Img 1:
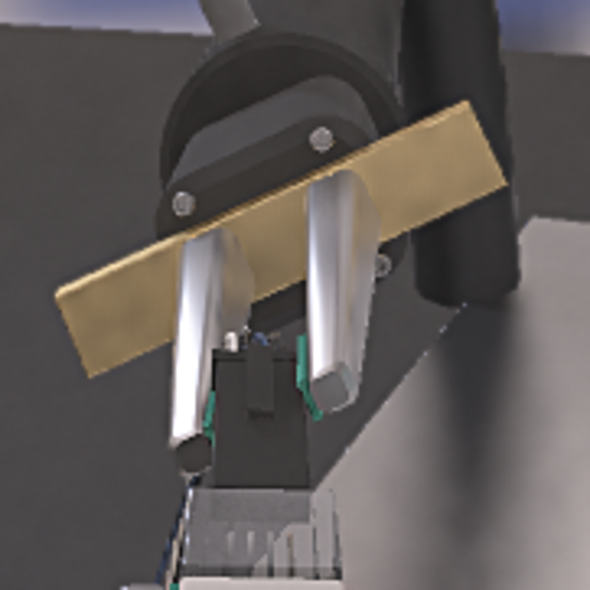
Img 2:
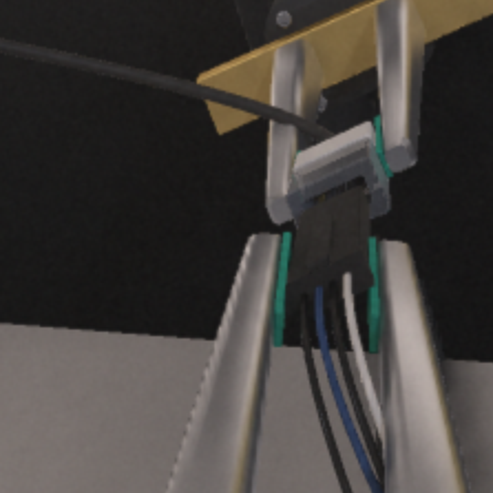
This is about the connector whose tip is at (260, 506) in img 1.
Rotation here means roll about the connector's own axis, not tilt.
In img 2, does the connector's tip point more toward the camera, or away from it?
away
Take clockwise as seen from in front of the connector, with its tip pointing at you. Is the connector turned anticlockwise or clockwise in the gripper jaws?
clockwise
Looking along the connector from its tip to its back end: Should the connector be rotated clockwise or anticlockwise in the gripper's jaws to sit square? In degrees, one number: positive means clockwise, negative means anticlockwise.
-26
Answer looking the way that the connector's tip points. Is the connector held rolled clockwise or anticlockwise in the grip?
anticlockwise
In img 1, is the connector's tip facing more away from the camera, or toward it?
toward
